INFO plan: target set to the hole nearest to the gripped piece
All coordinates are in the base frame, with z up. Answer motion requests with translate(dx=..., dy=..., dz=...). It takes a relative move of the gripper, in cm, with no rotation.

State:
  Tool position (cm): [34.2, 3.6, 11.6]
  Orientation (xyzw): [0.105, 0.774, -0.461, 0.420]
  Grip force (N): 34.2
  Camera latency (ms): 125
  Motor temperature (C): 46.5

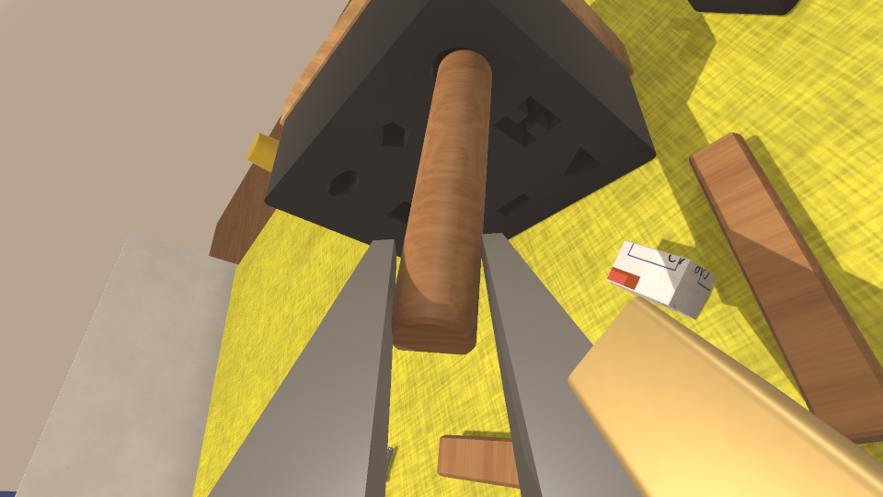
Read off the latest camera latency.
125 ms
